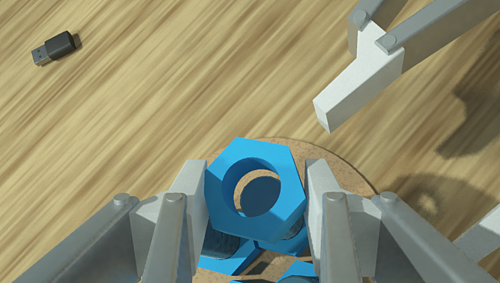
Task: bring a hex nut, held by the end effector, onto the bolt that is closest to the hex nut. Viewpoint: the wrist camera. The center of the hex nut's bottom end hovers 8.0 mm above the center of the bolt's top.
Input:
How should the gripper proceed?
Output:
It's lined up and straight, so push it straight on.

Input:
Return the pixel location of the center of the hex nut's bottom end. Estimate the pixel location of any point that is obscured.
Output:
(260, 196)

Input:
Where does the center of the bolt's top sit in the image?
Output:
(264, 199)

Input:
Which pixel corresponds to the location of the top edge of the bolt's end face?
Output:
(263, 176)

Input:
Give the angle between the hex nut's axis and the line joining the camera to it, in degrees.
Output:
15°

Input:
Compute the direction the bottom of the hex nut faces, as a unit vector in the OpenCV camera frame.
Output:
[0.21, 0.30, 0.93]

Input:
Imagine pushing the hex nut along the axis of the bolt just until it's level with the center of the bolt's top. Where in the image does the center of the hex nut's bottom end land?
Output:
(264, 199)
